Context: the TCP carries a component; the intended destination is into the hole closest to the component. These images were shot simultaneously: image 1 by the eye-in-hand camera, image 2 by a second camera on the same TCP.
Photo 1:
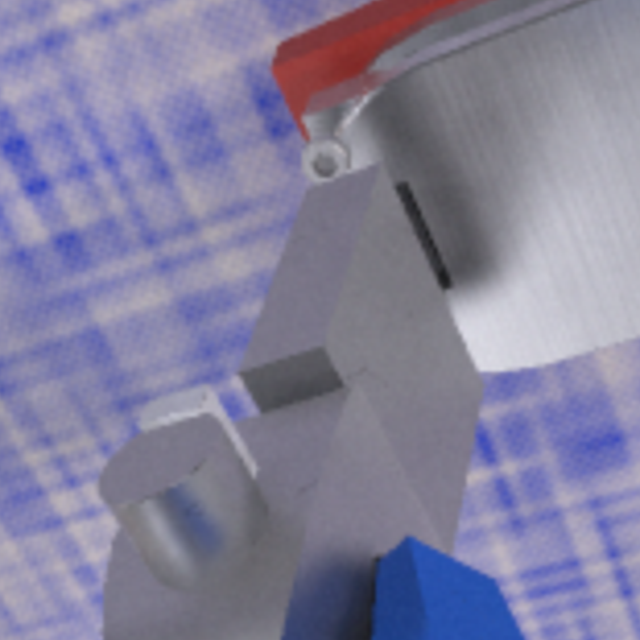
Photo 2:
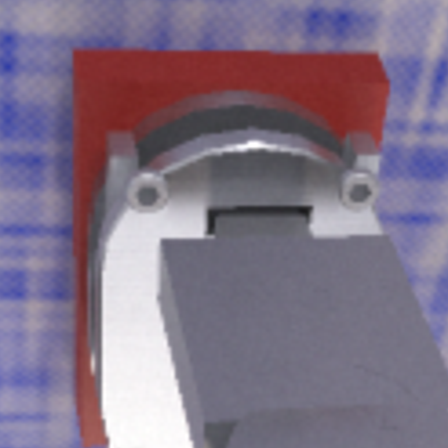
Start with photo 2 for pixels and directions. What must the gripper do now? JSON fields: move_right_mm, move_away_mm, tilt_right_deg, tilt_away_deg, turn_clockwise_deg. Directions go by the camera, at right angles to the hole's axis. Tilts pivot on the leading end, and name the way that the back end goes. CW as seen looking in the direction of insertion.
{"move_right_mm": 0.0, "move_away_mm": 0.1, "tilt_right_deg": 0, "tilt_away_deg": 0, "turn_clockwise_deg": 0}
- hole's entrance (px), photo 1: (412, 241)
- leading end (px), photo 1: (411, 244)
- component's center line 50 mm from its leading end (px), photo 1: (329, 547)
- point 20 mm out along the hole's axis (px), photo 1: (384, 346)
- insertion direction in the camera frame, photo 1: [0.18, -0.72, 0.67]
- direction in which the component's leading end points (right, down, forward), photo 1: [0.18, -0.72, 0.67]
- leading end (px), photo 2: (259, 223)
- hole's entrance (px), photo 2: (258, 221)
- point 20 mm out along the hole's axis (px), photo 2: (291, 321)
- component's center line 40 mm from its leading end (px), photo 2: (330, 440)
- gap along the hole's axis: 1 mm
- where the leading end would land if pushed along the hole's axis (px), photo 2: (258, 221)
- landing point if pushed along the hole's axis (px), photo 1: (412, 242)
